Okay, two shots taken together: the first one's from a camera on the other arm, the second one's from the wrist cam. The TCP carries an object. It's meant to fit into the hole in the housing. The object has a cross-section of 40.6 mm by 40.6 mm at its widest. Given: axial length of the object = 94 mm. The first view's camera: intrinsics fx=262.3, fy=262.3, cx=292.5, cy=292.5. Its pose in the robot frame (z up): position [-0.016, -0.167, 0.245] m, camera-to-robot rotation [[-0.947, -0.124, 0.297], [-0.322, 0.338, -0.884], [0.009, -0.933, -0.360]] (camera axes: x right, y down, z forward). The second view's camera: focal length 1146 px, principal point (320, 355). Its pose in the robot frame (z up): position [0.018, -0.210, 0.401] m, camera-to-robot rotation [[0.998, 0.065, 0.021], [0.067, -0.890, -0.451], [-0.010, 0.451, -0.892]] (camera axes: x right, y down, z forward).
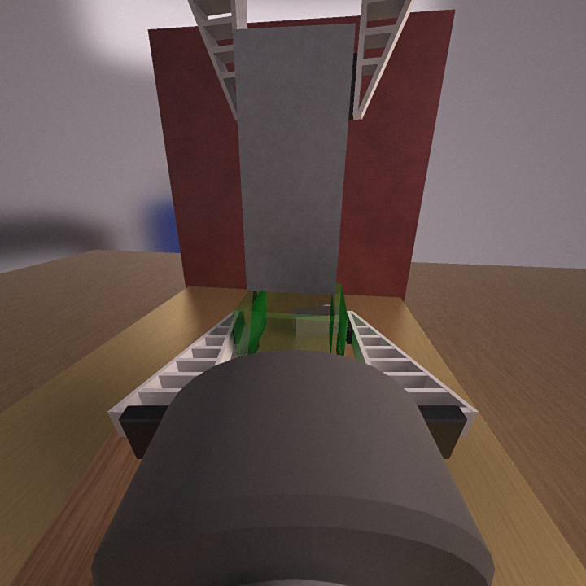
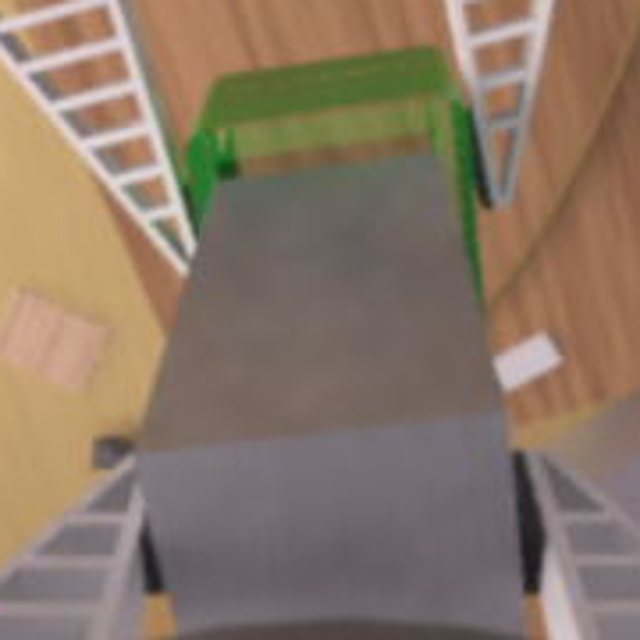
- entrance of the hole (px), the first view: (294, 296)
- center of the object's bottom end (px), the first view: (294, 279)
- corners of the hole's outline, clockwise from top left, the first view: (265, 282), (332, 285), (334, 315), (247, 310)
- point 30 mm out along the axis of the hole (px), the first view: (295, 241)
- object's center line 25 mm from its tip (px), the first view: (295, 230)
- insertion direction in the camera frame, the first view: [-0.01, 0.93, 0.36]
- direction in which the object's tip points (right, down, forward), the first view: [-0.01, 0.93, 0.36]
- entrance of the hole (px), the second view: (341, 250)
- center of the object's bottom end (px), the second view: (341, 270)
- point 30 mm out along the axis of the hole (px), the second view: (341, 315)
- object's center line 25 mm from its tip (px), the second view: (341, 327)
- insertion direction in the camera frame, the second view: [0.01, -0.45, 0.89]
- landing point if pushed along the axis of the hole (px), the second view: (340, 250)
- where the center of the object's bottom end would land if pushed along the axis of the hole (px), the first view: (294, 296)
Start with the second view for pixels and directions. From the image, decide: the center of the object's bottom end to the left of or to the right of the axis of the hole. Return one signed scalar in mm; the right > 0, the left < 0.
0.0
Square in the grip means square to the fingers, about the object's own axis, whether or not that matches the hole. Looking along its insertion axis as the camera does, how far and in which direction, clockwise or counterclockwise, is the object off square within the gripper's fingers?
It's 8° counterclockwise off square in the fingers.
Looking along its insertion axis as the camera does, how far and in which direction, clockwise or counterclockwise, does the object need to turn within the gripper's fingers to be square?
It needs to turn 8° clockwise in the fingers.
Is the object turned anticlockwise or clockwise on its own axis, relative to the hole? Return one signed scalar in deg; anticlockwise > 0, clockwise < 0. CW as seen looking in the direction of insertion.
0
